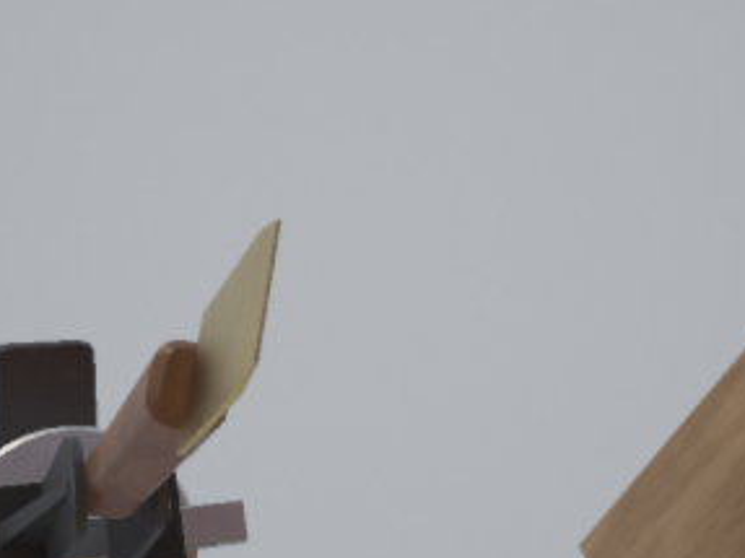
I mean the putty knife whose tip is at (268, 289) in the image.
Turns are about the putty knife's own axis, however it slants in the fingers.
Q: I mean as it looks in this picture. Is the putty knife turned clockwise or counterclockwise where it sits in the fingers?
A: clockwise

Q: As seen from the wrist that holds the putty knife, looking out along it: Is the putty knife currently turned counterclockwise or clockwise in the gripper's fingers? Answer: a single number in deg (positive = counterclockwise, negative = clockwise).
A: 17
